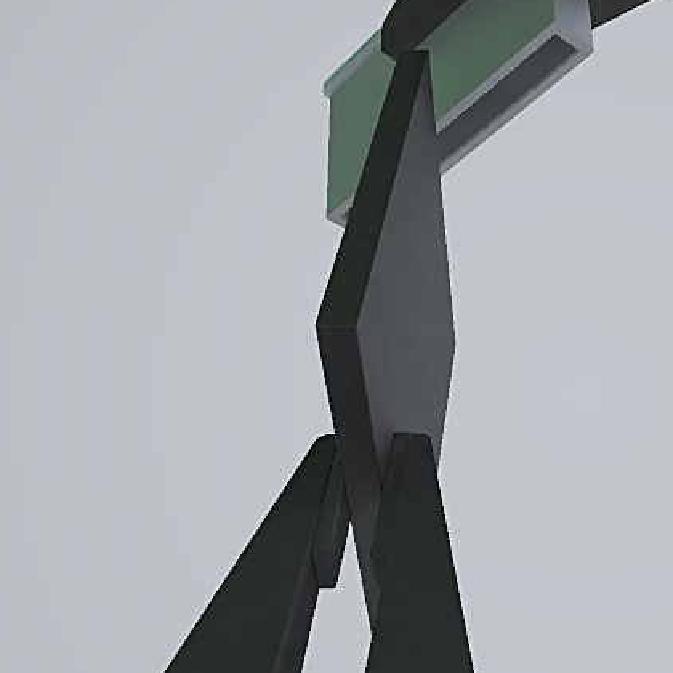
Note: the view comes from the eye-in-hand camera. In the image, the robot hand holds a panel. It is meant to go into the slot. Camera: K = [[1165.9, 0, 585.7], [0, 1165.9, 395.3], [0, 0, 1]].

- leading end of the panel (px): (430, 209)
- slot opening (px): (450, 140)
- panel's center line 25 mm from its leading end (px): (415, 284)
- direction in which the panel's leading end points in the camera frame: [-0.01, -0.62, 0.78]
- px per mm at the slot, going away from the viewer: 3.8
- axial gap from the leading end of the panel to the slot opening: 11.0 mm
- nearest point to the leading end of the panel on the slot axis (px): (452, 187)
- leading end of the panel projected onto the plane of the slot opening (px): (429, 163)
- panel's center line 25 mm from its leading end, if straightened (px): (433, 323)

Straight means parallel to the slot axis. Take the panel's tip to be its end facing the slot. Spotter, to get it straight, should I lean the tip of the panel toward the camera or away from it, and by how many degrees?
Toward the camera, 21°

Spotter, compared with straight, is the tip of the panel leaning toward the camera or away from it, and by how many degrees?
Away from the camera, 21°

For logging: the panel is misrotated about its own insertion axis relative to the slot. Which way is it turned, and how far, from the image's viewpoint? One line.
counterclockwise 45 degrees

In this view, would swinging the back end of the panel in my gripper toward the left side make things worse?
Yes

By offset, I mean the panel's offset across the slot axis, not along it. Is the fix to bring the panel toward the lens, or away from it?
Toward the lens, 6.0 mm.

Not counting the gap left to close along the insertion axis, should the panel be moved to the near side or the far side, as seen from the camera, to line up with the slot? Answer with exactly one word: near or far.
near
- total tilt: 22°
